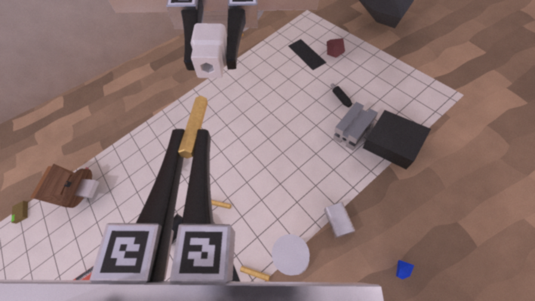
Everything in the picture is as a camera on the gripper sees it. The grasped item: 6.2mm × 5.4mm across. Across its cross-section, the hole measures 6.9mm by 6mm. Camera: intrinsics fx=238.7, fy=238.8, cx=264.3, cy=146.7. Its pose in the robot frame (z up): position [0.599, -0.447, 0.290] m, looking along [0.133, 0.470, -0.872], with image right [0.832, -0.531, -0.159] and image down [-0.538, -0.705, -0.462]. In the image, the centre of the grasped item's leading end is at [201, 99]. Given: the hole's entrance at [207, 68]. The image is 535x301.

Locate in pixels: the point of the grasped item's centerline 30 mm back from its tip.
[187, 148]

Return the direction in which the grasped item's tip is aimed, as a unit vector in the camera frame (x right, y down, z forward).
[0.03, -0.78, 0.62]

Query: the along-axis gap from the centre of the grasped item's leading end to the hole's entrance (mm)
18 mm

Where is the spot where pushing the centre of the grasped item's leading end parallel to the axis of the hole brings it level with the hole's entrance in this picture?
[206, 72]

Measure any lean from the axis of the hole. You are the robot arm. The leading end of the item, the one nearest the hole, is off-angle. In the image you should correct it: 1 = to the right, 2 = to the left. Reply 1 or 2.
2

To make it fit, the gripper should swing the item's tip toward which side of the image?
Left

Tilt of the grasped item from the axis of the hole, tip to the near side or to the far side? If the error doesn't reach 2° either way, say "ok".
Far side

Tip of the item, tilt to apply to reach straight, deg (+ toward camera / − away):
11°

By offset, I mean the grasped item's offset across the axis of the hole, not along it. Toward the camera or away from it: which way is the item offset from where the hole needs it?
Away

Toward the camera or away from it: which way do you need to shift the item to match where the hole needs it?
Toward

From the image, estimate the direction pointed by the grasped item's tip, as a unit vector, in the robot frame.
[0.53, 0.83, -0.19]

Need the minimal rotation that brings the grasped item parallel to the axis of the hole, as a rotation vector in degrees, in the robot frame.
[10, -6, -1]

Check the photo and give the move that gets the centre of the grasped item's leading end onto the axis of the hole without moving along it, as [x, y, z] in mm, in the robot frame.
[1.4, -1.0, 2.7]

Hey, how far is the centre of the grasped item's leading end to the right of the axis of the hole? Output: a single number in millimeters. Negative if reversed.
0

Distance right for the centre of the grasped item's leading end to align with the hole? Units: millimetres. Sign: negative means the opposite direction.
0

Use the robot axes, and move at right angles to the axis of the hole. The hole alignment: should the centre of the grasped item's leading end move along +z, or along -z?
+z
